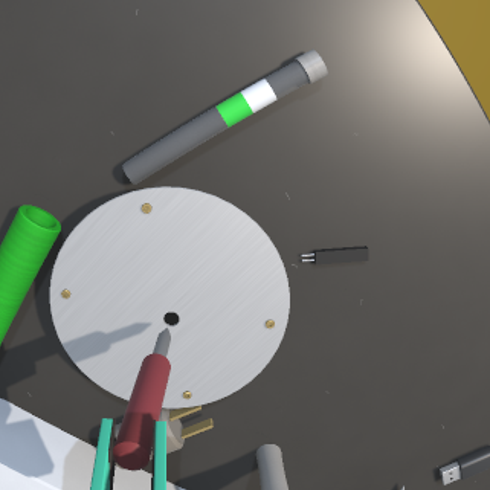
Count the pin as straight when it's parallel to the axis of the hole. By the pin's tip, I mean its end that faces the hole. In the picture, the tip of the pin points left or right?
right
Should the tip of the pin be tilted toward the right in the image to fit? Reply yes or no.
no
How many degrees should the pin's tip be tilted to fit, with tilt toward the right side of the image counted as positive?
-4°
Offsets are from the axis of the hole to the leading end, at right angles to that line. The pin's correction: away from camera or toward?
Away from the camera.
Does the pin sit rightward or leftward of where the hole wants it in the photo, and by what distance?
Leftward, 1.3 mm
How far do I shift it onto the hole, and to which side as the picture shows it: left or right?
1.3 mm to the right
